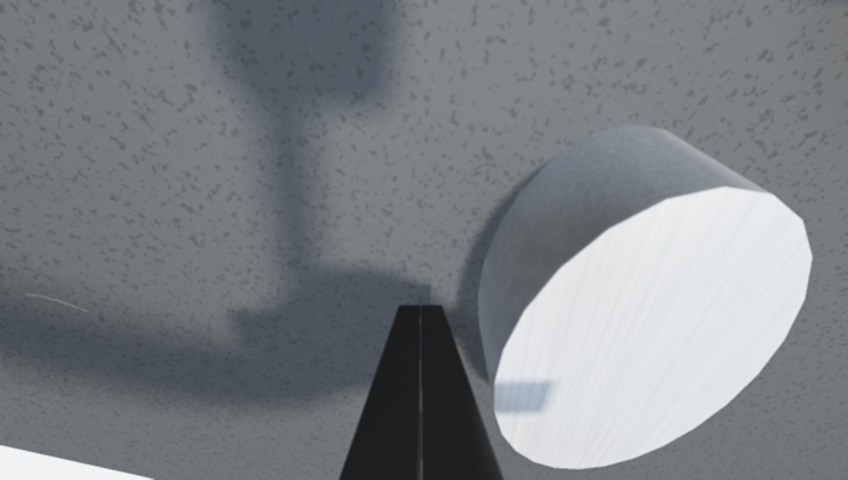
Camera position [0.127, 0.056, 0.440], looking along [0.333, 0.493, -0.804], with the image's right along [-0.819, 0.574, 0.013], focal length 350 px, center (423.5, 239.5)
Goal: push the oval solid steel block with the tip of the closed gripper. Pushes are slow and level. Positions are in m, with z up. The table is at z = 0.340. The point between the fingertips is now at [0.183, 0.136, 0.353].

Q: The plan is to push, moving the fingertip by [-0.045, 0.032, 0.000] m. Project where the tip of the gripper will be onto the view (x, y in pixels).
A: [571, 313]

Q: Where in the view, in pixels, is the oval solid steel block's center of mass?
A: [599, 330]

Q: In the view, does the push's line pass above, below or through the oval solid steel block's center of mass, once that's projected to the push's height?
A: Through it

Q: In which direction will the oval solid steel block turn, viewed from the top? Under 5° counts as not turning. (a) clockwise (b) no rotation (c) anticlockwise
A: b
